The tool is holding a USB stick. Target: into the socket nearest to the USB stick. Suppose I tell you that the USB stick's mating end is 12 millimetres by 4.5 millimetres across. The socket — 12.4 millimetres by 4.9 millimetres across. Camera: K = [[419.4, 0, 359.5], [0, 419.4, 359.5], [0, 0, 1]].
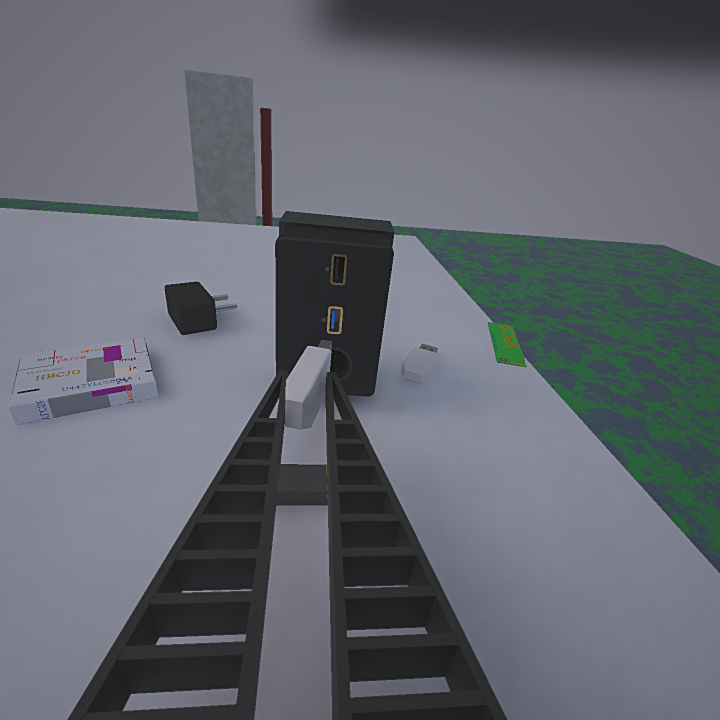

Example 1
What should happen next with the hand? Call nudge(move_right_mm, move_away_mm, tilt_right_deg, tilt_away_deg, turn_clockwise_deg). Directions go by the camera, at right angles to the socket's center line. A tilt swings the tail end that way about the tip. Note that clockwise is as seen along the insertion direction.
nudge(2.5, 2.5, 11, 0, 0)

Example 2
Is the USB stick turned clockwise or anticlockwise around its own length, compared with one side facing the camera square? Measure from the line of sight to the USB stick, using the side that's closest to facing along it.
anticlockwise

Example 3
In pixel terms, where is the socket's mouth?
(334, 320)

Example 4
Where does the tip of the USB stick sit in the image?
(326, 353)

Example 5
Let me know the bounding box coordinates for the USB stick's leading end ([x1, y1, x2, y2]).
[320, 339, 332, 366]

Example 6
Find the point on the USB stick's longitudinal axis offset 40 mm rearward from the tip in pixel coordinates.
(295, 410)

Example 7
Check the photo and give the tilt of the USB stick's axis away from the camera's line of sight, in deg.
32°

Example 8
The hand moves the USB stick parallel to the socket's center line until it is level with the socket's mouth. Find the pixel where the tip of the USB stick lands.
(330, 315)
